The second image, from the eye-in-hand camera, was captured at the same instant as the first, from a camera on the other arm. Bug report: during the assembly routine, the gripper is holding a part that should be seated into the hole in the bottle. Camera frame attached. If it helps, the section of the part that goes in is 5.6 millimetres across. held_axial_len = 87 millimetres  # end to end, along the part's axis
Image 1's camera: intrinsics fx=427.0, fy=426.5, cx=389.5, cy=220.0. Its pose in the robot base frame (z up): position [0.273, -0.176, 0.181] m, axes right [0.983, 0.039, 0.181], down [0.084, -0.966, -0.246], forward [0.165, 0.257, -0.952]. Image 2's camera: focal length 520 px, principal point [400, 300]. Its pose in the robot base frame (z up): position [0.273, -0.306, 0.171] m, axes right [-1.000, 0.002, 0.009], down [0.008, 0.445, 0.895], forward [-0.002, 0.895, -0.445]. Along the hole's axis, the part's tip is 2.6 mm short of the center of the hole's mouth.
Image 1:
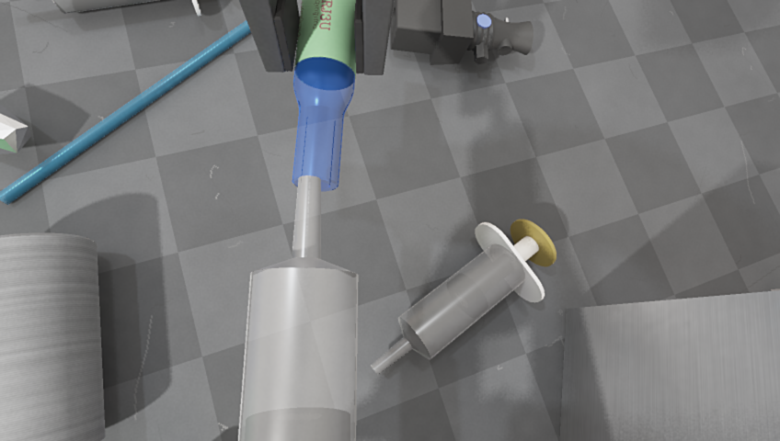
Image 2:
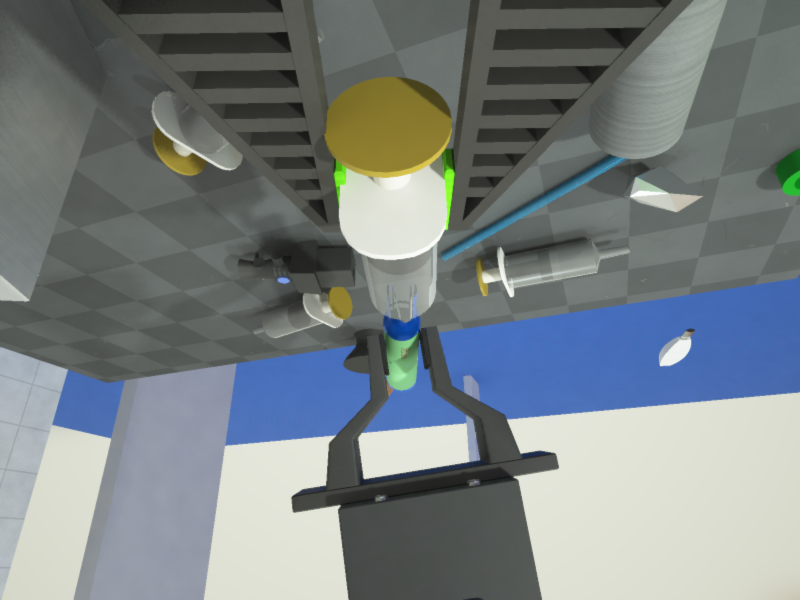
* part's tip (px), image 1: [309, 179]
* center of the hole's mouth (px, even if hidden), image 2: [401, 288]
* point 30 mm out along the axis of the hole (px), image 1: [303, 317]
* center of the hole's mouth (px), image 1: [315, 185]
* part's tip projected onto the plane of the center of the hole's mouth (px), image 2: [405, 319]
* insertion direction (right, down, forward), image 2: [0.00, 0.47, 0.88]
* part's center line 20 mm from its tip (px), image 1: [305, 277]
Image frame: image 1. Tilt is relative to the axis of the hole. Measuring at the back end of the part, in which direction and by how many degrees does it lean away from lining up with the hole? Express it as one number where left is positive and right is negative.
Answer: -2.6°
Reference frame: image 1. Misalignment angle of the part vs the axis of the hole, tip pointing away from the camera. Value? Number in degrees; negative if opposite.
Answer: 1.8
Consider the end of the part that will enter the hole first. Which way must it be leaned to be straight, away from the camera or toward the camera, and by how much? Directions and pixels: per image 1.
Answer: Toward the camera, 1.8°
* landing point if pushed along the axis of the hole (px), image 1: [310, 167]
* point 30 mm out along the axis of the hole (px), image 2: [401, 240]
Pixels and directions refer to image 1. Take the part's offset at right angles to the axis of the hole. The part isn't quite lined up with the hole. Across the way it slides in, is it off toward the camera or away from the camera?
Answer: toward
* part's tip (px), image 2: [405, 316]
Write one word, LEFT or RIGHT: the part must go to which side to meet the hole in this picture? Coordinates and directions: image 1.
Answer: RIGHT
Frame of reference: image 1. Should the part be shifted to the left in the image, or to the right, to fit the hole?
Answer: It should be shifted to the right.
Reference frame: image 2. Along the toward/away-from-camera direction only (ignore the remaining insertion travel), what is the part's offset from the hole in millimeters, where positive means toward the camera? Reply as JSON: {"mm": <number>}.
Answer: {"mm": 12.1}
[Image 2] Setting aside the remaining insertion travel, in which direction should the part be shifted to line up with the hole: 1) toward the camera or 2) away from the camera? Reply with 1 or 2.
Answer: 2
